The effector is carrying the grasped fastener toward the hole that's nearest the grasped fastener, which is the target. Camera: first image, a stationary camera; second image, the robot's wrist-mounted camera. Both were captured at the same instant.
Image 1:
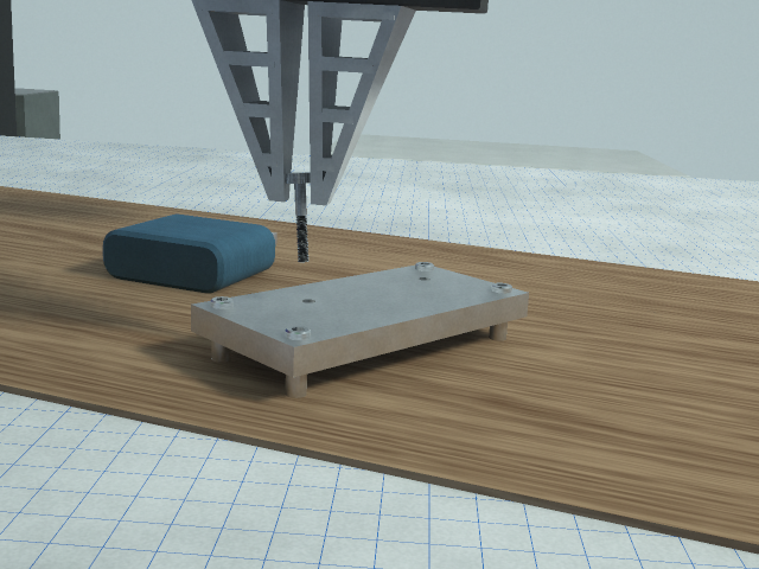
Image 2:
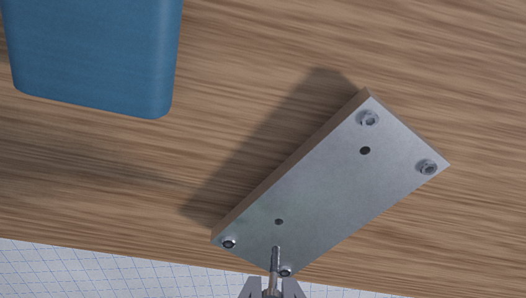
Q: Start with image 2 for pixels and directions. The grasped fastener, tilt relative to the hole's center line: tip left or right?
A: Right
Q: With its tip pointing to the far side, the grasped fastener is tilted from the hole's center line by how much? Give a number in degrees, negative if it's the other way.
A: +5
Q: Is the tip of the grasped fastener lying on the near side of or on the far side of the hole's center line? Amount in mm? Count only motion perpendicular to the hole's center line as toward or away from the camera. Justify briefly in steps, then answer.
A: Image 2: tip at (275, 248), hole at (278, 221)
Image 1: tip at (303, 261), hole at (308, 301)
Let g be the gap along the axis, d the offset away from image 2's camera, and s the offset to the right in image 2
s ≈ -1.4 mm
In image 2 it looks 9.3 mm out along the axis: 0.73 g + 0.68 d = 9.3
In image 1 it looks 10.0 mm out along the axis: 0.96 g - 0.27 d - 0.04 s = 10.0
Solving: g = 10.9 mm, d = 2.0 mm
=> Far side, 2.0 mm
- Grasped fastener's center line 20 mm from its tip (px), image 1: (299, 182)
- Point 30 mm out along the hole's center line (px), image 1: (312, 186)
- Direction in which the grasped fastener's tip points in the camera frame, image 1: [0.03, 0.99, 0.16]
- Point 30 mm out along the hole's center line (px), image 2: (281, 292)
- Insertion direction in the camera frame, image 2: [0.00, -0.58, 0.81]
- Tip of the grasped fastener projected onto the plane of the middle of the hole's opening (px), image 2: (275, 225)
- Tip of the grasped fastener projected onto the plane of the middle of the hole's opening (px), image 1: (302, 302)
